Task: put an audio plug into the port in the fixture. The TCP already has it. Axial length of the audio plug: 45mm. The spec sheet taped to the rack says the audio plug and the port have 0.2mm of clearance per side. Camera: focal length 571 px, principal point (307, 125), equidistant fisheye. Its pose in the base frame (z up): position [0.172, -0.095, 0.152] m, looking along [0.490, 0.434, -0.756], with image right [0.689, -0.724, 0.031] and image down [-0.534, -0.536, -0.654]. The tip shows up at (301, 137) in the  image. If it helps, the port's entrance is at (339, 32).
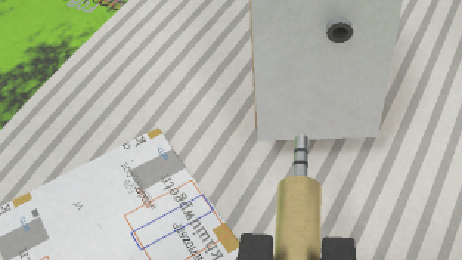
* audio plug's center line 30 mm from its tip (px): (297, 252)
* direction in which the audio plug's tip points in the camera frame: [0.03, -0.79, 0.61]
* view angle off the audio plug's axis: 53°
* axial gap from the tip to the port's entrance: 22.6 mm
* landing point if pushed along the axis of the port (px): (296, 71)

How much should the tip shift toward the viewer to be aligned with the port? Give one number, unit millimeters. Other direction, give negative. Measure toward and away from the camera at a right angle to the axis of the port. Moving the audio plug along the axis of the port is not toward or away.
11.7

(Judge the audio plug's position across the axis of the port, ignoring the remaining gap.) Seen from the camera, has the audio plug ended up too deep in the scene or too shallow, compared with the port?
Too deep

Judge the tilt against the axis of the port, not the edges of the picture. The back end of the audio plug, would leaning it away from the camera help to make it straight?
No

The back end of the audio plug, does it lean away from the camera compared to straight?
Yes

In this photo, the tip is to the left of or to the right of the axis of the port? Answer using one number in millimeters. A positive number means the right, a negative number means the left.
-12.3

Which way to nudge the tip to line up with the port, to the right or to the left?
right

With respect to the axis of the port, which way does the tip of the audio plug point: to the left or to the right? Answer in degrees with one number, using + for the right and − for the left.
6

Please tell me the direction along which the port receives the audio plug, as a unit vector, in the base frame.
[0.68, 0.74, 0.00]

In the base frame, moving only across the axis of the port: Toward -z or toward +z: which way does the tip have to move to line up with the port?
+z

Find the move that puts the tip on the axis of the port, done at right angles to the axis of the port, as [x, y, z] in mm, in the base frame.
[7.8, -7.2, 13.2]
